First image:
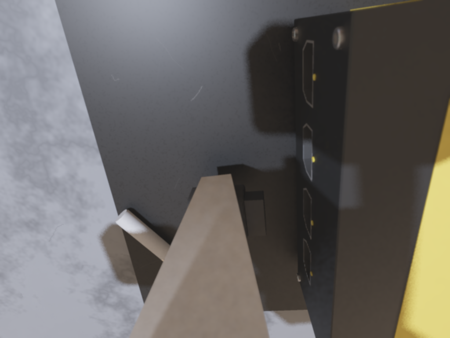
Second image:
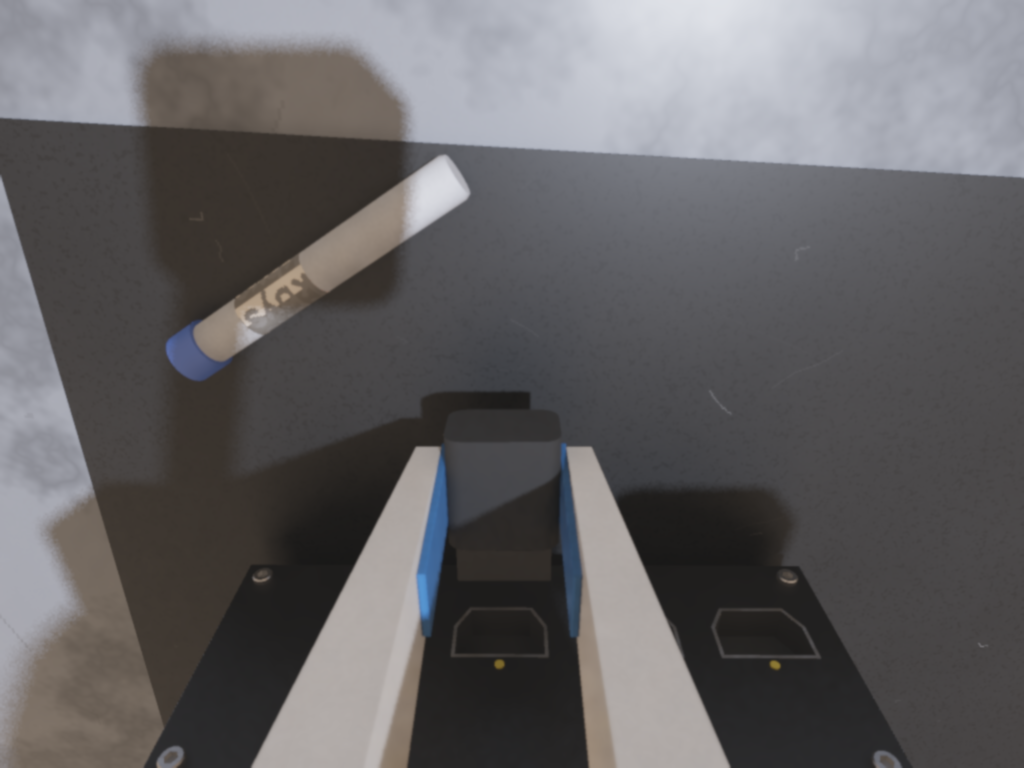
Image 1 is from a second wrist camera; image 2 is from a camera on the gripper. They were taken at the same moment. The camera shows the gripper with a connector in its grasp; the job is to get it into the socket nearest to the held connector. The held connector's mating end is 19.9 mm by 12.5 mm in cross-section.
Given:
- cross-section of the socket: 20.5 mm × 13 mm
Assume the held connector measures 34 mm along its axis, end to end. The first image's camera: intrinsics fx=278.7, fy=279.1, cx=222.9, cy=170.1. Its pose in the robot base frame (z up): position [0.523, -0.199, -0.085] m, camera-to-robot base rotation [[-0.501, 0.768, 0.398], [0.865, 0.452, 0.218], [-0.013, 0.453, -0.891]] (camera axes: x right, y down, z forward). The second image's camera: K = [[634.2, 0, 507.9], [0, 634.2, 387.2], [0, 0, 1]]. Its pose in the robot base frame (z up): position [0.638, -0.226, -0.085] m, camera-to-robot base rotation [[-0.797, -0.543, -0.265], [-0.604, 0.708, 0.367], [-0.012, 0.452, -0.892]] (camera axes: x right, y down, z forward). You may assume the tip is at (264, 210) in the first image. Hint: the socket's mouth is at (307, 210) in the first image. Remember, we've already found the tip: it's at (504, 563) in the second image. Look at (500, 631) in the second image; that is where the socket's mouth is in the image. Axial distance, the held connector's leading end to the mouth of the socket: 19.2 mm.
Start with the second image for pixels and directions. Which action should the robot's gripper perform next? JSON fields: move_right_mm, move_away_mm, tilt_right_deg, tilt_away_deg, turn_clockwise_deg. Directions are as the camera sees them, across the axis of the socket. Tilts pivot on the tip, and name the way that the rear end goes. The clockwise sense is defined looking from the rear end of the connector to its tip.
{"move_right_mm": -1.2, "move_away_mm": -1.7, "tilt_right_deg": 0, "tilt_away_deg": -5, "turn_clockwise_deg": 0}
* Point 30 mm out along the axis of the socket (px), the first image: (242, 216)
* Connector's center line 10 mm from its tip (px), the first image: (243, 211)
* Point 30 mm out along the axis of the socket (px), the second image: (498, 530)
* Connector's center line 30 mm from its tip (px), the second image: (503, 442)
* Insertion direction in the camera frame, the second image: [0.01, 0.89, 0.45]
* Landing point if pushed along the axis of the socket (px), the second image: (505, 625)
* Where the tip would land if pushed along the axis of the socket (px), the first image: (306, 206)

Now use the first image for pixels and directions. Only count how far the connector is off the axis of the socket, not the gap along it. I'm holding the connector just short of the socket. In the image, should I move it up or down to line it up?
down

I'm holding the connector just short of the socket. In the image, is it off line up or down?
up
